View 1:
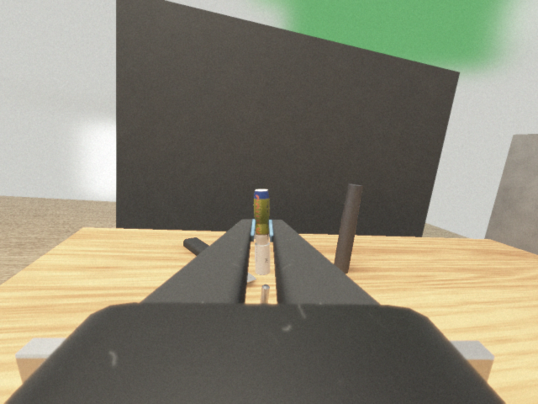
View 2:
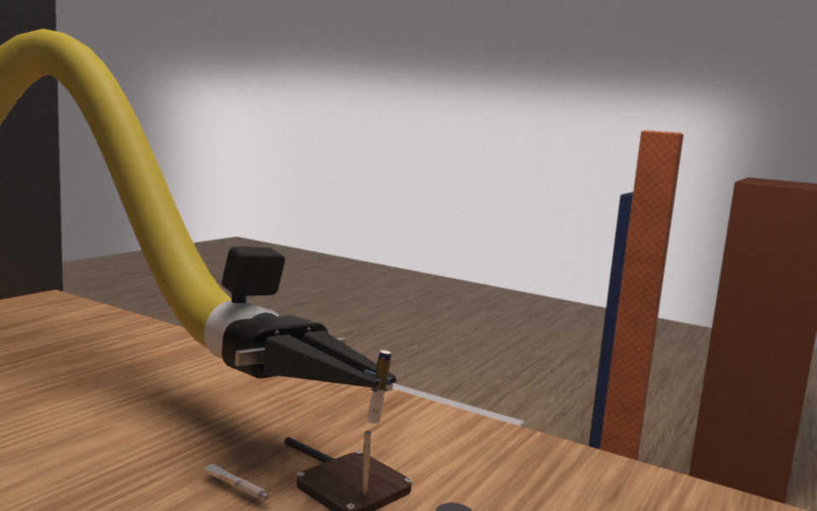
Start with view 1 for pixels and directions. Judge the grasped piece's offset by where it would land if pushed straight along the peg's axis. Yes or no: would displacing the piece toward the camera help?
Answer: Yes
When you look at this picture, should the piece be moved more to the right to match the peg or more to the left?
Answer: right
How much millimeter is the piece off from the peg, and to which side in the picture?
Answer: 3 mm to the left
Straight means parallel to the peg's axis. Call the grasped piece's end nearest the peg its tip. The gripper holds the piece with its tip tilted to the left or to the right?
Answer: The tip is tilted to the right.
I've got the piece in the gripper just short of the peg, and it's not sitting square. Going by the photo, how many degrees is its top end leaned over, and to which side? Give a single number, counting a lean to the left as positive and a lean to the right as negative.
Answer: 7°
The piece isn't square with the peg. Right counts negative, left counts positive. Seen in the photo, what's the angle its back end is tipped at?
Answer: 7°
